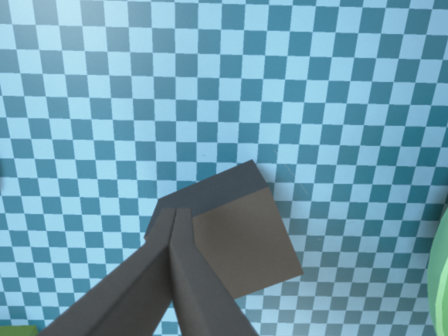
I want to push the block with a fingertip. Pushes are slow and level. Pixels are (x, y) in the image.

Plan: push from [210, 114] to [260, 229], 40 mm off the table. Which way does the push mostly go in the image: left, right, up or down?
down

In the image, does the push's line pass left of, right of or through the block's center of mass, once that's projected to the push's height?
Right of it

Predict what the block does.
It slides, and turns clockwise by about 35° (seen from above).
